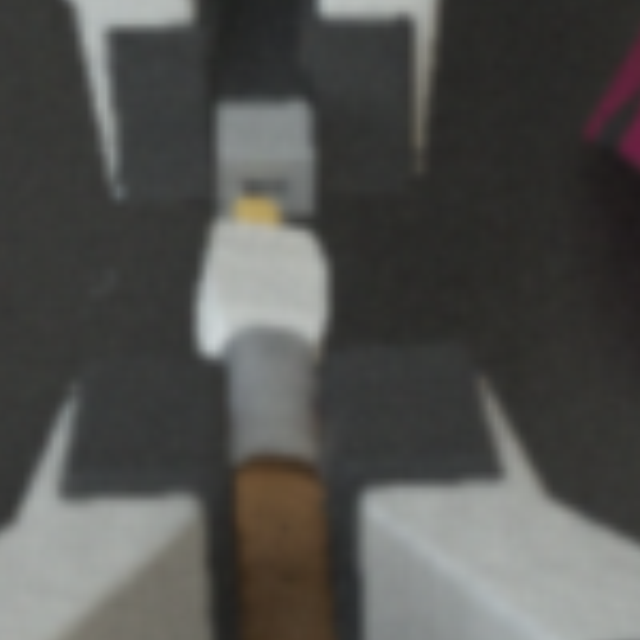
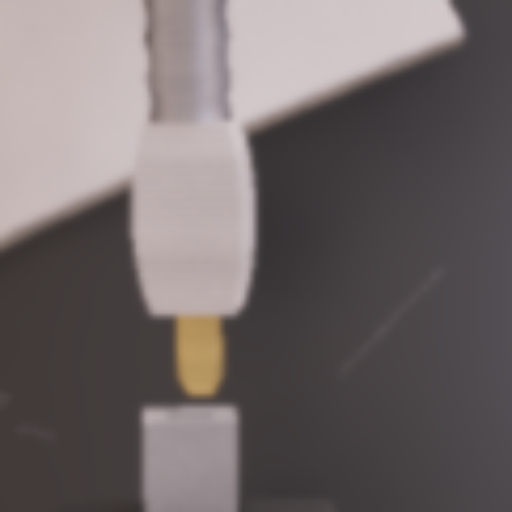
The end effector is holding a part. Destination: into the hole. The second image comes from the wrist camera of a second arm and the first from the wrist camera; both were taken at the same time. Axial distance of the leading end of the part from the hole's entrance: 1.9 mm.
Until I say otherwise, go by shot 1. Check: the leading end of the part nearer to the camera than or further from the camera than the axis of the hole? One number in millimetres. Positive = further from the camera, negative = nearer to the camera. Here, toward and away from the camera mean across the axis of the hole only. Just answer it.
0.1

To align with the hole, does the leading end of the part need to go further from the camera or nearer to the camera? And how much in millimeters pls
nearer, 0.1 mm

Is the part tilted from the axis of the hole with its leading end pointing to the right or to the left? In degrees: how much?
left, 1 degree

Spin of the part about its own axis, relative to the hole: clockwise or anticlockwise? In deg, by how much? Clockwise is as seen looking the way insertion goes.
Unclear from this view: somewhere between 29 degrees clockwise and 14 degrees anticlockwise. I'd look again from closer, or from another side.

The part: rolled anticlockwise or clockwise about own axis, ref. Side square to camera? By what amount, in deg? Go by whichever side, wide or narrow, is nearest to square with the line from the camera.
Unclear from this view: somewhere between 34 degrees clockwise and 8 degrees anticlockwise. A closer look or another angle would help.

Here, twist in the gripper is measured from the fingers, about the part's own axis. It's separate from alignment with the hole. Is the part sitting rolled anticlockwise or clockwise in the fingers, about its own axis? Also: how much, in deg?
Unclear from this view: somewhere between 37 degrees clockwise and 5 degrees anticlockwise. I'd look again from closer, or from another side.

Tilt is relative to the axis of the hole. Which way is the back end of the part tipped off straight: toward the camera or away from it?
The back end is tipped toward the camera.

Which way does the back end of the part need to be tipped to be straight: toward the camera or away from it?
The back end needs to be tipped away from the camera.
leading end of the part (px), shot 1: (254, 202)
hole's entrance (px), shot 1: (266, 188)
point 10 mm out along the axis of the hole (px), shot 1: (269, 261)
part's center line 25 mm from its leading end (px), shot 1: (267, 371)
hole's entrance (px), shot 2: (189, 414)
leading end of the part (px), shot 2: (201, 392)
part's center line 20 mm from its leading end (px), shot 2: (192, 158)
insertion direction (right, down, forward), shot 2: [0.02, 0.94, 0.35]
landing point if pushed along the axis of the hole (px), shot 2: (201, 414)
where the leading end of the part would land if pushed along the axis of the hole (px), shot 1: (253, 189)
